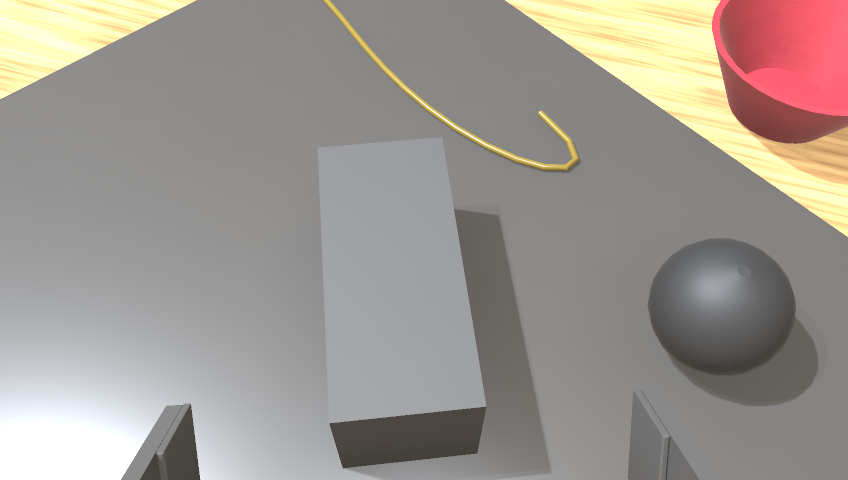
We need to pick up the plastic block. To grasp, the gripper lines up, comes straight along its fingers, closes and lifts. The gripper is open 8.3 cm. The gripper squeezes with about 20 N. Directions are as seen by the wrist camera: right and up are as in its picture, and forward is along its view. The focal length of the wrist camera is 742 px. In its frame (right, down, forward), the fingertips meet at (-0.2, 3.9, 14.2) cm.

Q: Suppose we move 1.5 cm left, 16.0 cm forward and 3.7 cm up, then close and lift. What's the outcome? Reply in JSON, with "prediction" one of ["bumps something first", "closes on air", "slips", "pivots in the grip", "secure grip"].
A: {"prediction": "secure grip"}

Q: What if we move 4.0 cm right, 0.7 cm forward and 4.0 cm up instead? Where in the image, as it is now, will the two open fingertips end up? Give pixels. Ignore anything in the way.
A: (407, 239) and (818, 228)
